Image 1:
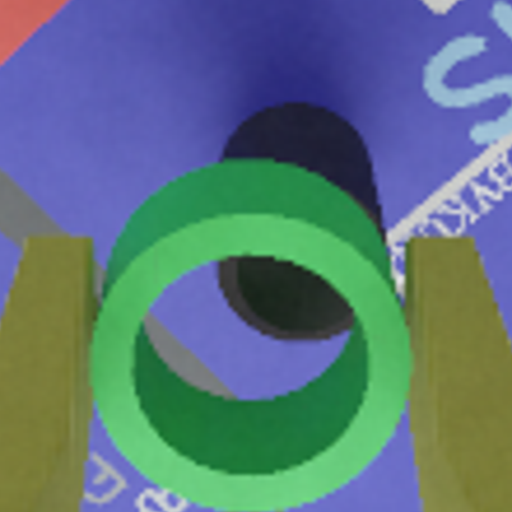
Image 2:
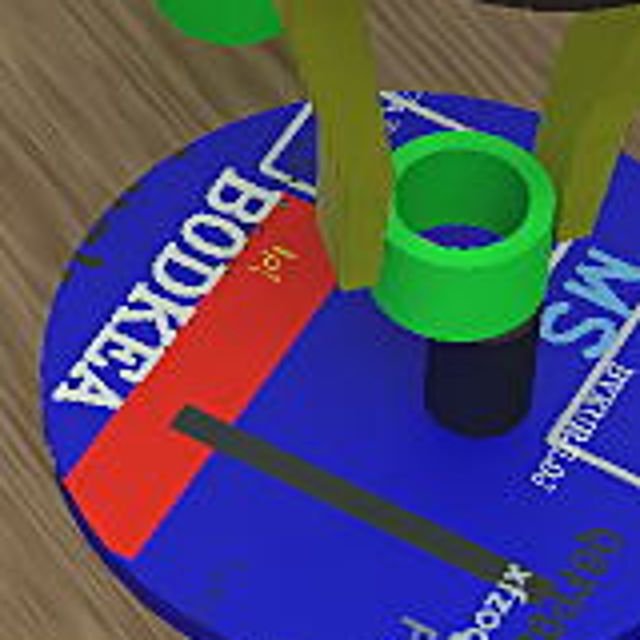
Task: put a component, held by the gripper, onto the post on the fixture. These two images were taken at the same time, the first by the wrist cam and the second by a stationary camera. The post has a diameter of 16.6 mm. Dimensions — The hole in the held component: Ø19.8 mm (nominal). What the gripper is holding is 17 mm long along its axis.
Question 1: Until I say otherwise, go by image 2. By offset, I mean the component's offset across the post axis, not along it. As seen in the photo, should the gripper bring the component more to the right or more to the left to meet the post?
It should bring it more to the right.
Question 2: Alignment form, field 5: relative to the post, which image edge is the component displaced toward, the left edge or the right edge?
Left edge
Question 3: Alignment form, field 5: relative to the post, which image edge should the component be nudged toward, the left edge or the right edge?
Right edge
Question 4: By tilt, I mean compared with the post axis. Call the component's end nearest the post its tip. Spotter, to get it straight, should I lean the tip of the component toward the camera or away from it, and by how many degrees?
Away from the camera, 3°
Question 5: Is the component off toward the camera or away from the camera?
toward the camera
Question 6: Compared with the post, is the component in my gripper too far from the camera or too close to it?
It's too close to the camera.
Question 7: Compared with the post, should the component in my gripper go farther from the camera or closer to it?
It should go farther from the camera.
